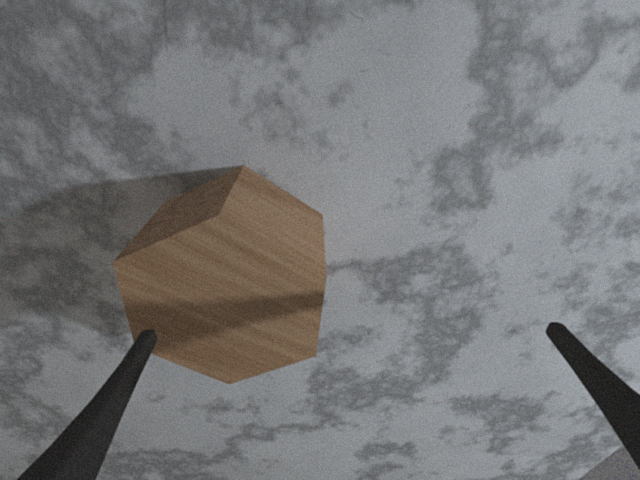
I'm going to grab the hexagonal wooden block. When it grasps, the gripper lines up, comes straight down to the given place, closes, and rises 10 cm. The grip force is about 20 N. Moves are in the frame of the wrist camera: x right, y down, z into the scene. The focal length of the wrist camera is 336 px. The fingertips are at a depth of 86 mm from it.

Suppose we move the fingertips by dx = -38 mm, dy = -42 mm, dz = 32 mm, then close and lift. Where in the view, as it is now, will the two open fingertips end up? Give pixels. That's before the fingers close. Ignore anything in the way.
(93, 187) and (378, 184)

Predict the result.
It slips out as the fingers close.
